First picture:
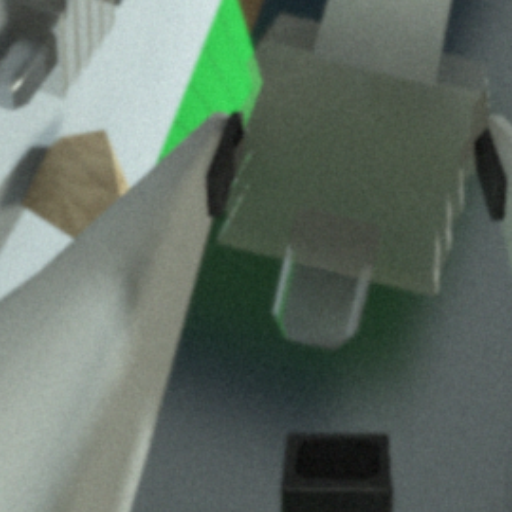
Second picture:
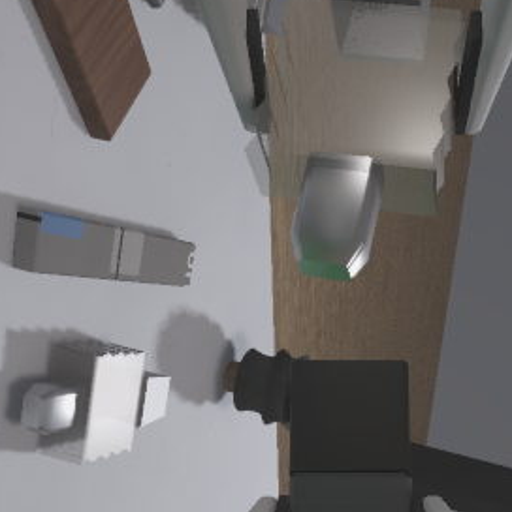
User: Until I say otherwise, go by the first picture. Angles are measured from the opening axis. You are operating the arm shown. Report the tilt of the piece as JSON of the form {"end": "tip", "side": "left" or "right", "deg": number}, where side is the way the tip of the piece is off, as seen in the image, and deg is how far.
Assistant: {"end": "tip", "side": "left", "deg": 11}
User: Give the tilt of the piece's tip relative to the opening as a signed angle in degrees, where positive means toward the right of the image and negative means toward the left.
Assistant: -11°
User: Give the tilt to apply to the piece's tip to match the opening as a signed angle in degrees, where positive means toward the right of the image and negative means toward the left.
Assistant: +11°
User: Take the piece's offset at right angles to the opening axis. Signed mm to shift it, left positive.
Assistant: -4.2 mm
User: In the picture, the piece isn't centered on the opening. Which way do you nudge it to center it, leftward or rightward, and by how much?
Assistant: Rightward, 4.2 mm
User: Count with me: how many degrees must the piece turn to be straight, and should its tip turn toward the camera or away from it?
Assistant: 4 degrees, toward the camera.
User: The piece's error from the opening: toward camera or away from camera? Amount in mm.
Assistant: Away from camera, 4.5 mm.
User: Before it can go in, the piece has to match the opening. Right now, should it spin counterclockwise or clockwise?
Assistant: counterclockwise
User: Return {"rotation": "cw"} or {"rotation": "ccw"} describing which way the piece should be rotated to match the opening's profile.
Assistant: {"rotation": "ccw"}
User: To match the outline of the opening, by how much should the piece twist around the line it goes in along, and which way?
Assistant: Anticlockwise, 6°.
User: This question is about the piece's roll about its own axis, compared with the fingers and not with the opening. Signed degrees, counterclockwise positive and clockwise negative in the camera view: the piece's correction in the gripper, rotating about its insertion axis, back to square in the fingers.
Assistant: 7°
